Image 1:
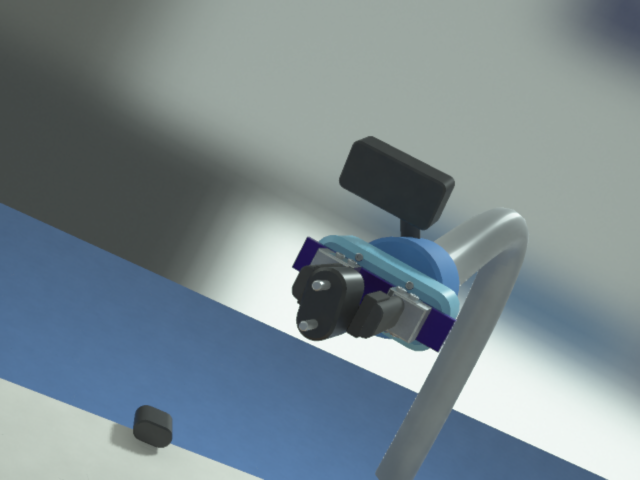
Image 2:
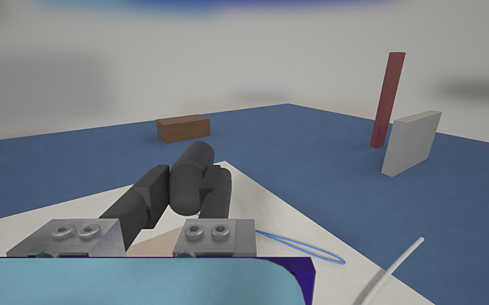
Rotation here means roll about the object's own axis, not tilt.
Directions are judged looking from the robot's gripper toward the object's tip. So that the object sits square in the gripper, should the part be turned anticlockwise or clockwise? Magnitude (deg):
10° anticlockwise

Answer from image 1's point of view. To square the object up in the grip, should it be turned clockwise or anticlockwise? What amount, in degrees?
10° clockwise

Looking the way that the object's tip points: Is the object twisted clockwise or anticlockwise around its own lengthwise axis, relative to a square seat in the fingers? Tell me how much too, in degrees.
10° clockwise

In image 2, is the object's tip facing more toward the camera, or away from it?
Away

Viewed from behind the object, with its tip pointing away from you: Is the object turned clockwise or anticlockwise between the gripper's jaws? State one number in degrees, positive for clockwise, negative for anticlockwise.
10
